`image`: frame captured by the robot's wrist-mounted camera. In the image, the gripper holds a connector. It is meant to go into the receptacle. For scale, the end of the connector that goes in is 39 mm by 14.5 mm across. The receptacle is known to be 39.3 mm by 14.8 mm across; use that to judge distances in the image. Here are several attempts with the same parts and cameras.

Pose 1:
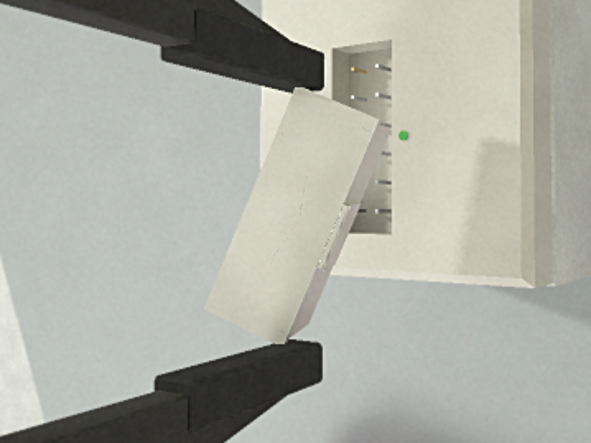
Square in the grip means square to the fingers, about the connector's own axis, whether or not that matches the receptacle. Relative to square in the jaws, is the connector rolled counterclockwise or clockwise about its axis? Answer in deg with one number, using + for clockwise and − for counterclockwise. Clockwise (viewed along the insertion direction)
24
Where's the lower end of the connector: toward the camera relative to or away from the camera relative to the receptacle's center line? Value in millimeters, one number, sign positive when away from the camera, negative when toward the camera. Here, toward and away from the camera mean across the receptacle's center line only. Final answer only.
-2
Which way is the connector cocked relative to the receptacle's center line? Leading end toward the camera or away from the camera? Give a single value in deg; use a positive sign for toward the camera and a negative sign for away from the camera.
-22
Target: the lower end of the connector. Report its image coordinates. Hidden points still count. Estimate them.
x=314, y=211

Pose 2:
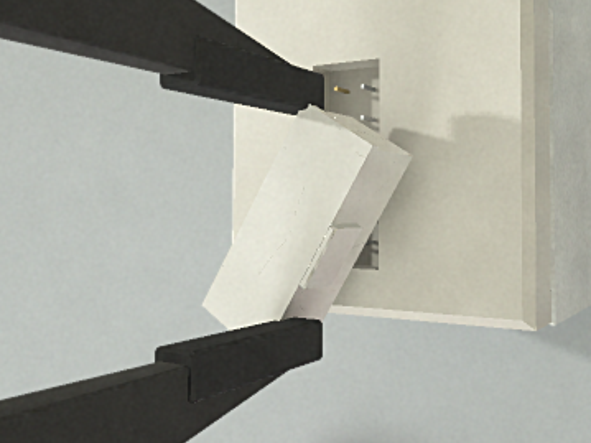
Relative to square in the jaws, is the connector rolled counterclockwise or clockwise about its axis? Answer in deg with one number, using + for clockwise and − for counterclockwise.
31
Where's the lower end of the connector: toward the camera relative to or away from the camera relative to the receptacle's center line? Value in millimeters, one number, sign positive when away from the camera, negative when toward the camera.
0
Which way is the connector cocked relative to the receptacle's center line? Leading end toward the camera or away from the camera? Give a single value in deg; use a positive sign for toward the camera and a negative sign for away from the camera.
0
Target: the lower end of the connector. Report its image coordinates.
x=333, y=228

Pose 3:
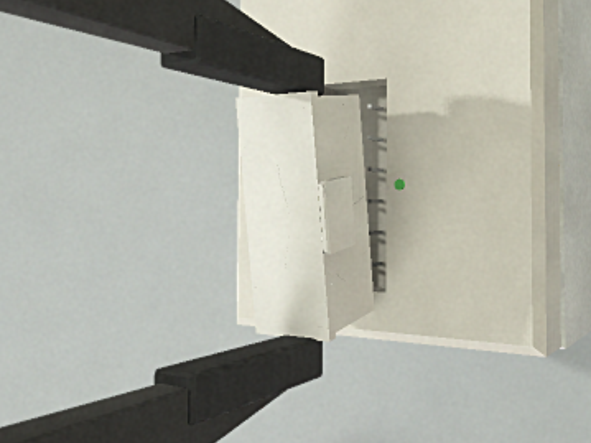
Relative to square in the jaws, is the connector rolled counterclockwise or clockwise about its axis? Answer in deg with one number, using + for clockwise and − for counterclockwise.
0
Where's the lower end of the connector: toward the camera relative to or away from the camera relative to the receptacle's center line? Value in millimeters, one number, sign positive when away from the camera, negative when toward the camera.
2
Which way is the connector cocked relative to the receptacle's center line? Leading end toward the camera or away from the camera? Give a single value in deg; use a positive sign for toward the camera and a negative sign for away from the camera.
0
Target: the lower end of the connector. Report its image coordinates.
x=333, y=203

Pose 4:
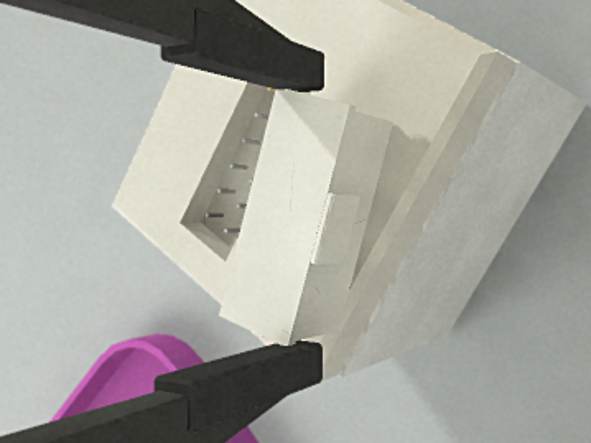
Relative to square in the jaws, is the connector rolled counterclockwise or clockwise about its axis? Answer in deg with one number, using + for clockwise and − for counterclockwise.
16
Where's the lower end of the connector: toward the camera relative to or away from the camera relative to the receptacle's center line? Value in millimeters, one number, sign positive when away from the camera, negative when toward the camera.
-23
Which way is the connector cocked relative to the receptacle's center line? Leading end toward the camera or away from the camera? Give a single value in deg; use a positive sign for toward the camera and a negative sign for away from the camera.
0
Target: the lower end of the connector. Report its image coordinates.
x=333, y=216

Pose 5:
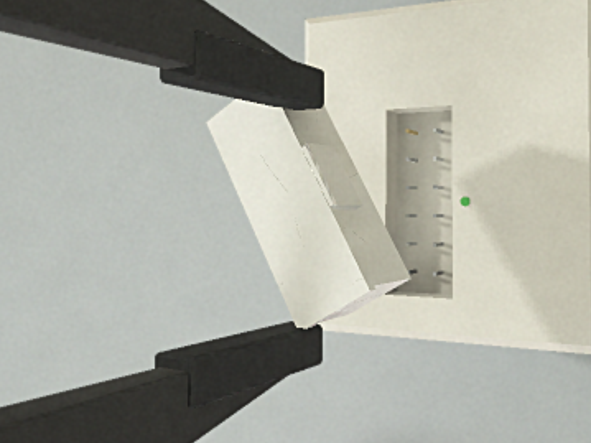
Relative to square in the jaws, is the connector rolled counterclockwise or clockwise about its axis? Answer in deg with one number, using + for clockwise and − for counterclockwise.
-30
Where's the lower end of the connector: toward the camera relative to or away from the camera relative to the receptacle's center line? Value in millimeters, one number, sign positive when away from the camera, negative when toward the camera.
8
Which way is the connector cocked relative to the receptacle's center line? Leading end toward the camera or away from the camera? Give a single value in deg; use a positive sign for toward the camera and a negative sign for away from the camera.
4
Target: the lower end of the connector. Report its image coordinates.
x=333, y=201

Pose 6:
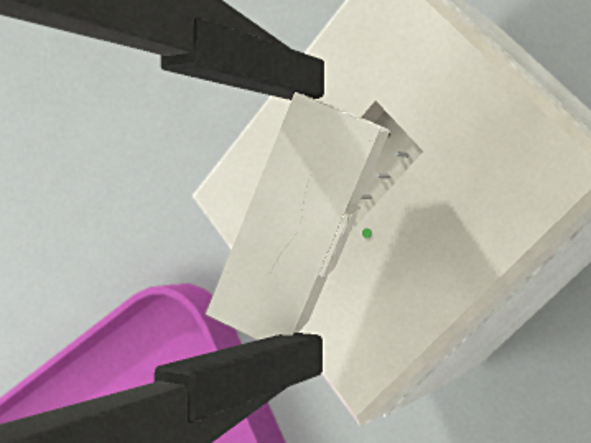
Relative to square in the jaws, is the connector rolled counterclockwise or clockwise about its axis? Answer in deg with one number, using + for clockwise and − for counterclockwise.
24
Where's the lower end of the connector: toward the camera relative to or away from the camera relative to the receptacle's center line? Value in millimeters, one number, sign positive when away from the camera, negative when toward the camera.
-2
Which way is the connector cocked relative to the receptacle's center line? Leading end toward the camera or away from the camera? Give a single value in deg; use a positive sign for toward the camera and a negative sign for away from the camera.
-19
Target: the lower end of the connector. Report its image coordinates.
x=313, y=211

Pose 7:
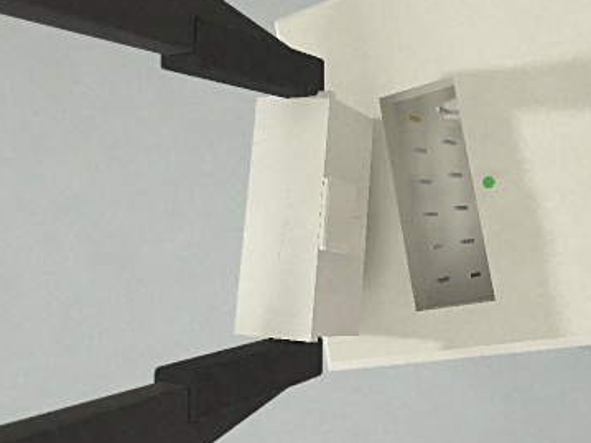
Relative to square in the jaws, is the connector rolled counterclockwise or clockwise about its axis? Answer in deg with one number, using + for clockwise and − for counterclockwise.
0
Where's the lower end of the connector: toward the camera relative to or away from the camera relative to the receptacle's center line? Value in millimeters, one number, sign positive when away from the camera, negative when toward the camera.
19
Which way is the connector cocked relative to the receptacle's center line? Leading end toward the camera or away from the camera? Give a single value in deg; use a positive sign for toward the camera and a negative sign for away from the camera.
0
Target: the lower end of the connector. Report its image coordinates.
x=332, y=224
